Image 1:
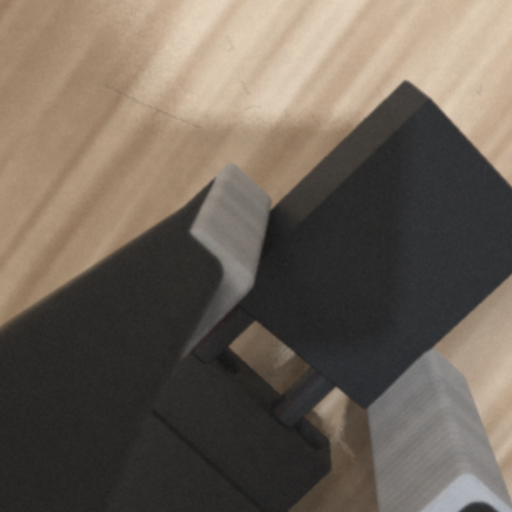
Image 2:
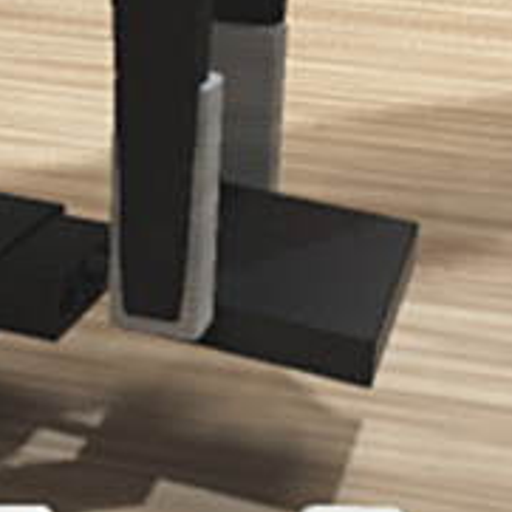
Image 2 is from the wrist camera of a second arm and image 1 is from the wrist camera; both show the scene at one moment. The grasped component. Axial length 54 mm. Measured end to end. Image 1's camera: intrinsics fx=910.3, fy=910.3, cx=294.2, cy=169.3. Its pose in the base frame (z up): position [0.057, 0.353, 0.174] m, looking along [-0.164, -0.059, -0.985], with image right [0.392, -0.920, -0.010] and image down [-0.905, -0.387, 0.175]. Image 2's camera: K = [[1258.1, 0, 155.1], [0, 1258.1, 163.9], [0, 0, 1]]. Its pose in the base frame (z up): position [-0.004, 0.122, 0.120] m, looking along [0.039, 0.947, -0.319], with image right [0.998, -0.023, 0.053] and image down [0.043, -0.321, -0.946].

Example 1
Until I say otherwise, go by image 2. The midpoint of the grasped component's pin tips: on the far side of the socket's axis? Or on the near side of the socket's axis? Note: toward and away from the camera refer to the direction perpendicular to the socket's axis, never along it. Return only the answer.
far side

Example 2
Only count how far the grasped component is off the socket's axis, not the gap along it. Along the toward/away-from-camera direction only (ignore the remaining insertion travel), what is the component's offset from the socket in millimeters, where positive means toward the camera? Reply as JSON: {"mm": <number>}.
{"mm": -2.9}

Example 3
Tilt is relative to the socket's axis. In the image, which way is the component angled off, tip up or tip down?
Tip up

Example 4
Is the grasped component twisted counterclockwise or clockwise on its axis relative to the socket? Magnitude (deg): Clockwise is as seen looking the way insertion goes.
counterclockwise, 17°

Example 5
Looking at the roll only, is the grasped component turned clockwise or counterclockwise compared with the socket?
counterclockwise

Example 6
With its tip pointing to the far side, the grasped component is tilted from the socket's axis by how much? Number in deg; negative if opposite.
0

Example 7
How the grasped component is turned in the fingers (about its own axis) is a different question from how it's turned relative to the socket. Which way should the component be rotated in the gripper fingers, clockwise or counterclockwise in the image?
Clockwise
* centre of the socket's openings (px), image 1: (266, 396)
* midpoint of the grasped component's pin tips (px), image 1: (239, 386)
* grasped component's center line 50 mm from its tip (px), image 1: (462, 175)
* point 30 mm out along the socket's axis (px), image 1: (390, 276)
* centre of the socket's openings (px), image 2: (90, 280)
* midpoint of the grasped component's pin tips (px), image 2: (107, 235)
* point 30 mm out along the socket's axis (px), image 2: (247, 312)
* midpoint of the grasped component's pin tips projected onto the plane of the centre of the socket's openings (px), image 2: (104, 235)
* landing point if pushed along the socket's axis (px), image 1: (237, 388)

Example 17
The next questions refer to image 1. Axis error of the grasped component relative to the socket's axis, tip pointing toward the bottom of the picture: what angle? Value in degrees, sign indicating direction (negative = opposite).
-1

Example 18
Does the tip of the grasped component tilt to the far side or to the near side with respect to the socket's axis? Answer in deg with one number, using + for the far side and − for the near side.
-2

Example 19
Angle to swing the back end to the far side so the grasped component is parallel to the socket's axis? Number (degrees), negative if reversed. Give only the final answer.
-2

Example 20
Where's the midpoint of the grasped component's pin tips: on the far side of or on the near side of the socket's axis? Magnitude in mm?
near side, 8.1 mm

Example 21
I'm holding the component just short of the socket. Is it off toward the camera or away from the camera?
It's off toward the camera.
